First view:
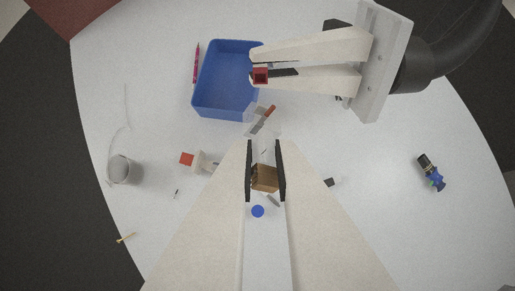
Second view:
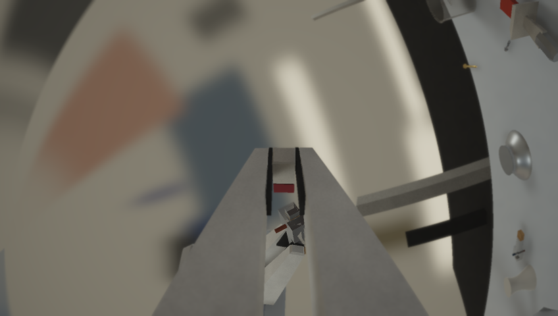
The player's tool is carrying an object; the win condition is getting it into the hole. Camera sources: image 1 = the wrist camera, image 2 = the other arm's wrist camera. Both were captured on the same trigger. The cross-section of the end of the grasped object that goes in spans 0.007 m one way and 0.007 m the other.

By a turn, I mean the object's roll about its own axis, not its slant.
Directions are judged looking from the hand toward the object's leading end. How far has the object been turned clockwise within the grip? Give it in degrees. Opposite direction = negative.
31

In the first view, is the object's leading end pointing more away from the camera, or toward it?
away
